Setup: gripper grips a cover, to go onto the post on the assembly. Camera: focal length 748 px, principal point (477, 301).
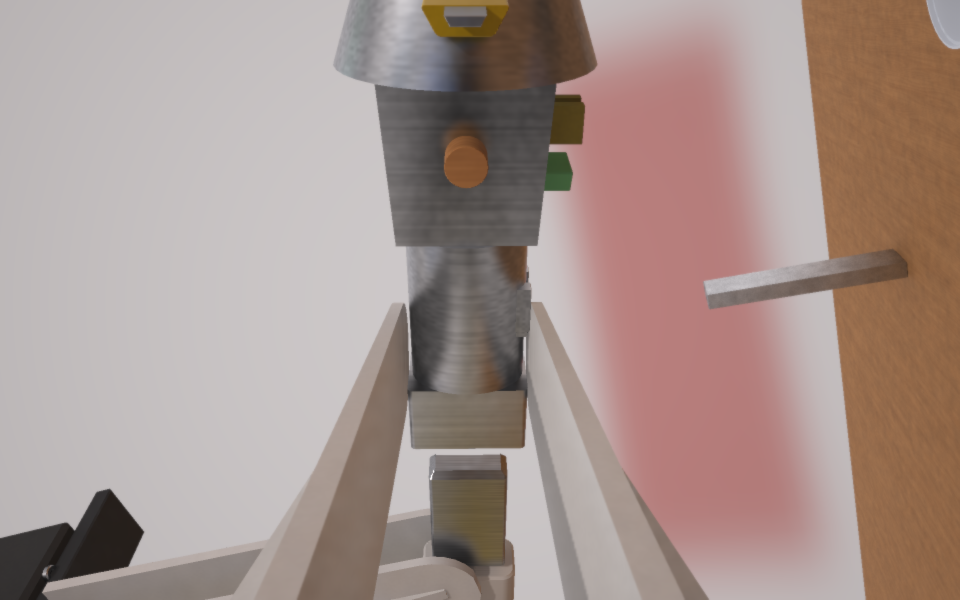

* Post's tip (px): (468, 462)
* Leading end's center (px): (467, 427)
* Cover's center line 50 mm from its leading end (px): (466, 227)
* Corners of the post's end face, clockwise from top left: (434, 453), (502, 453), (503, 471), (433, 471)
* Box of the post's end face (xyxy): [433, 453, 503, 471]
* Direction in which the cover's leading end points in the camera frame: [0.00, 0.85, 0.53]
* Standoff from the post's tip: 10.8 mm
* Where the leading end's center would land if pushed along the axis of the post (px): (468, 462)
